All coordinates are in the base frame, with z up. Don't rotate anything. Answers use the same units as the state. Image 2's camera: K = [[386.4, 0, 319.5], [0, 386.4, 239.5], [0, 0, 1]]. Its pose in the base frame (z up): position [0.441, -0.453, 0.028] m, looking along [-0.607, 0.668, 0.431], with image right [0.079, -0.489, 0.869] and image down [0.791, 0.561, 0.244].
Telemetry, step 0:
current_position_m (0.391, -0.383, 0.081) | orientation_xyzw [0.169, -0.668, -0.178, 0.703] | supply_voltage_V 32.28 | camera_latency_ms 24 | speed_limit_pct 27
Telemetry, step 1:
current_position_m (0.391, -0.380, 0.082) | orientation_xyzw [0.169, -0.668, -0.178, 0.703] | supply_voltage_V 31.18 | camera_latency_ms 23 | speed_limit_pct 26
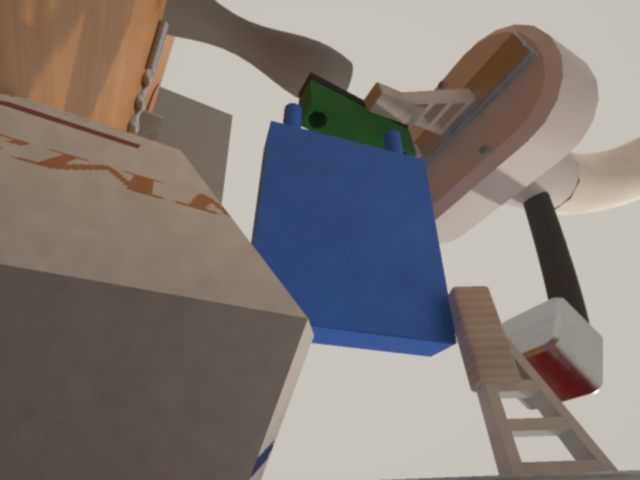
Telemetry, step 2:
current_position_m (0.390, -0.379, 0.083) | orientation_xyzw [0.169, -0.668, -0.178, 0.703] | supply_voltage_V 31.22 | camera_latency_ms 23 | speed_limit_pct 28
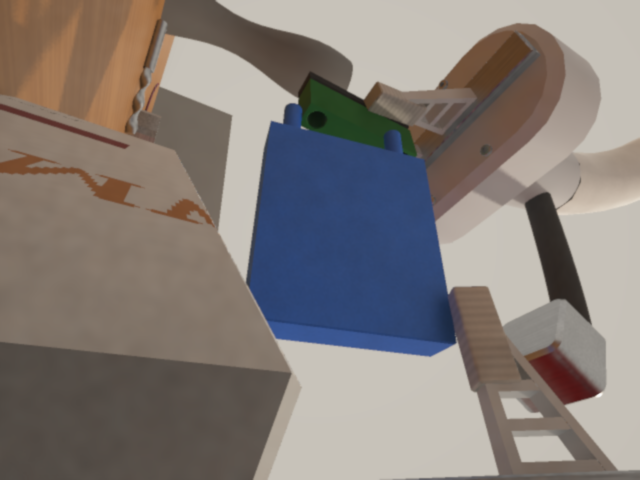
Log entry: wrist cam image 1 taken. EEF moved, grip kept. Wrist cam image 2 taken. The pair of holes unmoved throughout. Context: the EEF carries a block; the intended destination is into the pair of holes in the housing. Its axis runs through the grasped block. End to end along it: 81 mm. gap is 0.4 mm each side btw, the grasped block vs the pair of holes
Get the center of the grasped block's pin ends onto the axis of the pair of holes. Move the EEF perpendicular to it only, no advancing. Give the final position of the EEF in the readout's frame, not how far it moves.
(0.391, -0.375, 0.093)

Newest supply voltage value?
31.22 V

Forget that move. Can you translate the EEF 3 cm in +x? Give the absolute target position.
(0.420, -0.379, 0.083)

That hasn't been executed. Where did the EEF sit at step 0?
(0.391, -0.383, 0.081)
